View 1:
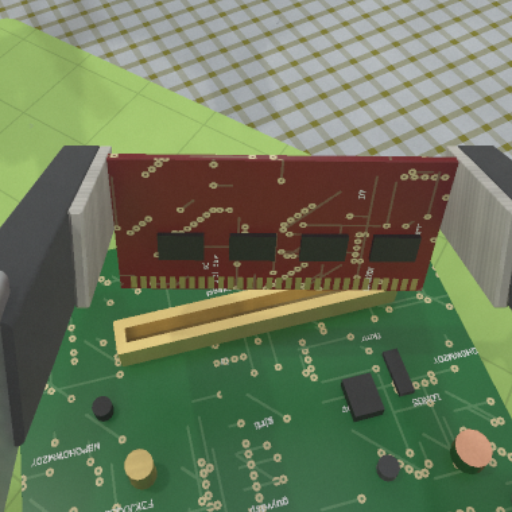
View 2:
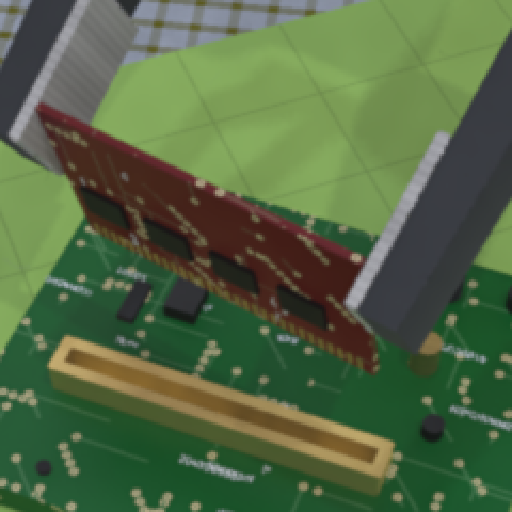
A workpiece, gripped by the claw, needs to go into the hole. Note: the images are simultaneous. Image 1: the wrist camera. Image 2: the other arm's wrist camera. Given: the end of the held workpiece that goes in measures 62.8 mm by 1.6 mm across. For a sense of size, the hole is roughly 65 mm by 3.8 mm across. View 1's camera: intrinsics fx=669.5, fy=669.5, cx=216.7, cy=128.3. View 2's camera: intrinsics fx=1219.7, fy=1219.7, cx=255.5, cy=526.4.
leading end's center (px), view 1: [271, 287]
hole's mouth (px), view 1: [257, 304]
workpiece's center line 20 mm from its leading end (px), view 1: [277, 218]
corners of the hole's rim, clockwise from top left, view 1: [124, 328], [380, 268], [386, 281], [126, 342]
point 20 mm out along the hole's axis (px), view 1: [257, 261]
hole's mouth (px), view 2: [218, 404]
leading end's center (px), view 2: [229, 297]
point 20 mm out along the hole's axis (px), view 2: [215, 341]
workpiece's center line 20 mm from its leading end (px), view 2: [209, 234]
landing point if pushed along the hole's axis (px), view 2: [230, 371]
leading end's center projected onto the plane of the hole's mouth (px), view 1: [269, 334]
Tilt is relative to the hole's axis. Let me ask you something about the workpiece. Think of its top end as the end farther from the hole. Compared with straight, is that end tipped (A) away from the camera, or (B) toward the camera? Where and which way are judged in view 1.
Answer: A
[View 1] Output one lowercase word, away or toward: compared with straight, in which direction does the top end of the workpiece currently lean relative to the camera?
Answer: away
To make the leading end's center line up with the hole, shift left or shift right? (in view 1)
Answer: left
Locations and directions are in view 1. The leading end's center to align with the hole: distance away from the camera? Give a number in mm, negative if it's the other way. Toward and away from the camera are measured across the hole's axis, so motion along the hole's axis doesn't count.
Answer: 7.7
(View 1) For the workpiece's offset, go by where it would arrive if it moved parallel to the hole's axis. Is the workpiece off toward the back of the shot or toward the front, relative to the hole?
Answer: Toward the front
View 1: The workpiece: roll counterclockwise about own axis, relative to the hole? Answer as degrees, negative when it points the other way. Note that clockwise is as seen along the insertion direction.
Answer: -13
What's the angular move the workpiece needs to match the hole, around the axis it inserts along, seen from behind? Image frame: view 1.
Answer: 13 degrees counterclockwise
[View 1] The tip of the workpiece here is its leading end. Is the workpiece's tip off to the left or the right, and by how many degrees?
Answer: The left, 2°
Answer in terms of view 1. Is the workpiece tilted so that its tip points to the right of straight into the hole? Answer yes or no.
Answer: no
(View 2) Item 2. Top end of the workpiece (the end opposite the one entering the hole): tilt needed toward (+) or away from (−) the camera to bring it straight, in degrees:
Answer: -8°
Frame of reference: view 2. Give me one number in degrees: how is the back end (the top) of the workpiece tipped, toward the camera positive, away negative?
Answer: +8°
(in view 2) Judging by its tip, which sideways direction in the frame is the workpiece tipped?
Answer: Right
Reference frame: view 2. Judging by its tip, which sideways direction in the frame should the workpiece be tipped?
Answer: Left
